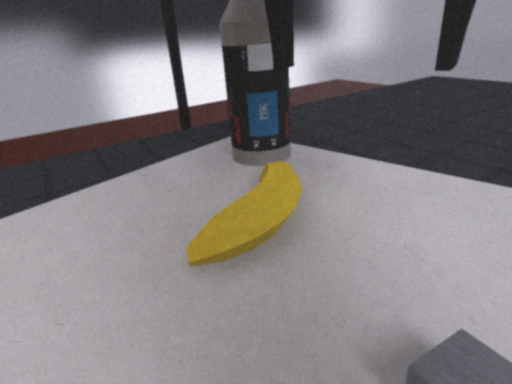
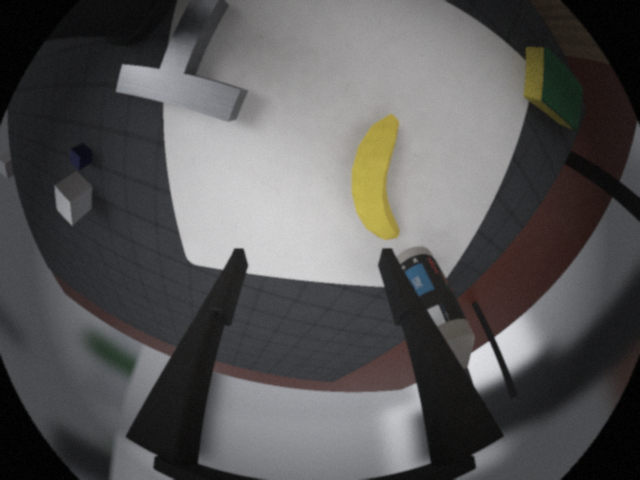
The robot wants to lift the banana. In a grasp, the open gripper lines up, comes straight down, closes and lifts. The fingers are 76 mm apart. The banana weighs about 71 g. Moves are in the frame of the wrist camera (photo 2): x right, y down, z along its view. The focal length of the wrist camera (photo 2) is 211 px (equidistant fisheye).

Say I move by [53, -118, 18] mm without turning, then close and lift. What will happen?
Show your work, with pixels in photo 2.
Open fingertips: [334, 96] and [425, 108]
Their height above the table: 17 mm
Way in: clear.
Between the pads: nothing. They close 14 mm to the side of it.
Answer: The fingers miss it, and close on air.

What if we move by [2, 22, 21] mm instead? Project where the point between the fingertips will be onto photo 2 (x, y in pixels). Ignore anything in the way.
[316, 287]

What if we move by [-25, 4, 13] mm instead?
[274, 261]

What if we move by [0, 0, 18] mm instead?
[313, 255]

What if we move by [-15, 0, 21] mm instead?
[291, 254]

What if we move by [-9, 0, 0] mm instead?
[297, 257]

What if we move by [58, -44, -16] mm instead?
[420, 176]

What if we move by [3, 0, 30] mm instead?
[318, 254]

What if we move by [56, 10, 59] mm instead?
[380, 263]
